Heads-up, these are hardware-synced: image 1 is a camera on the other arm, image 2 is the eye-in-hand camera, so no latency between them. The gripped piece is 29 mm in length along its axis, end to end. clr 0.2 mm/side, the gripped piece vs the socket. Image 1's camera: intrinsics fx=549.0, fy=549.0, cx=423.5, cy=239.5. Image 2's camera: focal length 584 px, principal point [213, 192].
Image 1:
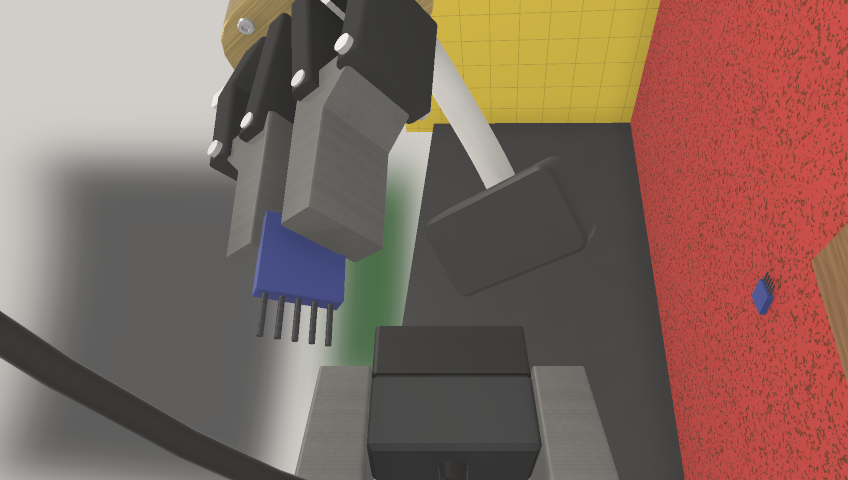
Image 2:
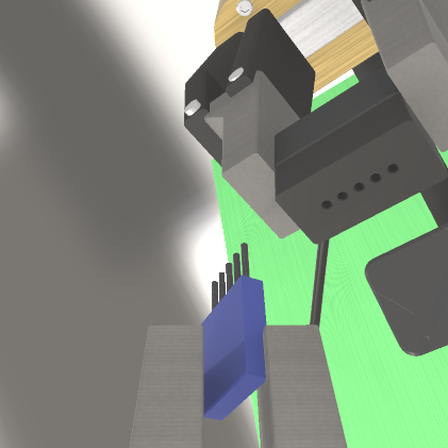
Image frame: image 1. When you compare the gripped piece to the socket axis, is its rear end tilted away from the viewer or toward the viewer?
toward
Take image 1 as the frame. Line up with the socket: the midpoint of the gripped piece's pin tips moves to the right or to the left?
right
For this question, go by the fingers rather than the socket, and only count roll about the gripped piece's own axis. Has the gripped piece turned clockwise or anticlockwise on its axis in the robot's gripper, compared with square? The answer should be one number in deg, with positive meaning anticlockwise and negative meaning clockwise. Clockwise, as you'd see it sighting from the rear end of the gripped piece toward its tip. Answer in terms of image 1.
-23.9
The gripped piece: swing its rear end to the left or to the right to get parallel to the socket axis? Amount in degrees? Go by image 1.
right, 3.6°
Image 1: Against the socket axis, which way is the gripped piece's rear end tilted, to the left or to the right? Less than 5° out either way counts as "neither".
neither
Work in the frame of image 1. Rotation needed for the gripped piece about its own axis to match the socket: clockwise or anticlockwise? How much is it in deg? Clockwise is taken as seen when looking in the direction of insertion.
clockwise, 26.0°
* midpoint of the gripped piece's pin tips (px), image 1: [294, 340]
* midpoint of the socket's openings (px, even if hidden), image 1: [448, 347]
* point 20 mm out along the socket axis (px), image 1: [445, 271]
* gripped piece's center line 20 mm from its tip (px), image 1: [302, 256]
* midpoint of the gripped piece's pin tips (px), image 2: [228, 264]
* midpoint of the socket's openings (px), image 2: [359, 187]
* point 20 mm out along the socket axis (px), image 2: [374, 260]
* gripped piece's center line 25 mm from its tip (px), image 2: [233, 378]
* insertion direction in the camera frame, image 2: [0.08, -0.58, 0.81]
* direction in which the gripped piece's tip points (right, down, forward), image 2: [-0.01, -0.72, 0.70]
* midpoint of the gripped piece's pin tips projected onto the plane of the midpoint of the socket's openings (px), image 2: [229, 260]
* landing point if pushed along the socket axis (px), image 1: [293, 345]
